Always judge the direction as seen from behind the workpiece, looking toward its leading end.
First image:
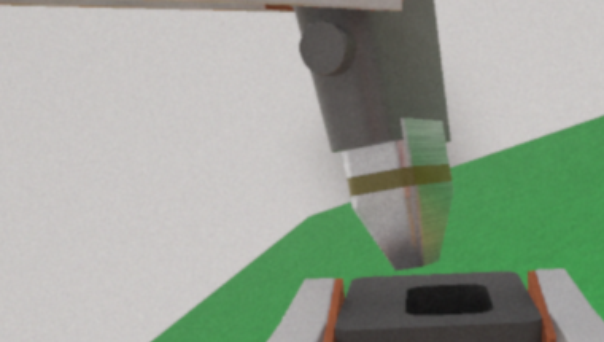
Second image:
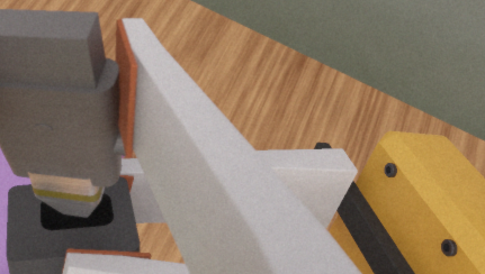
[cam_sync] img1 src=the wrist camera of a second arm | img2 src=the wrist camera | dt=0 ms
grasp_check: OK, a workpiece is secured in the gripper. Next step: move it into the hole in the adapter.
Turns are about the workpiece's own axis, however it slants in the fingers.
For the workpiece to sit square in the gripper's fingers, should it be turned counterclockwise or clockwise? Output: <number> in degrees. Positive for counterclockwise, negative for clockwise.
+20
